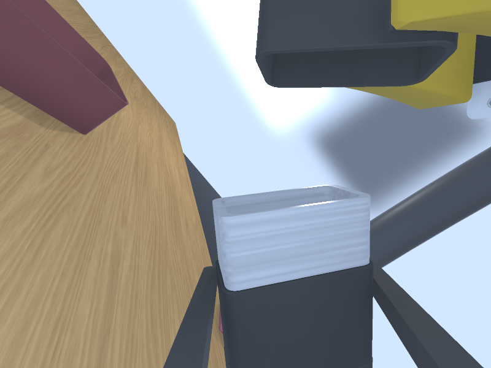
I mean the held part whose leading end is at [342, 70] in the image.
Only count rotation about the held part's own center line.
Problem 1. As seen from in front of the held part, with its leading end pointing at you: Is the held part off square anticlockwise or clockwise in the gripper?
Anticlockwise
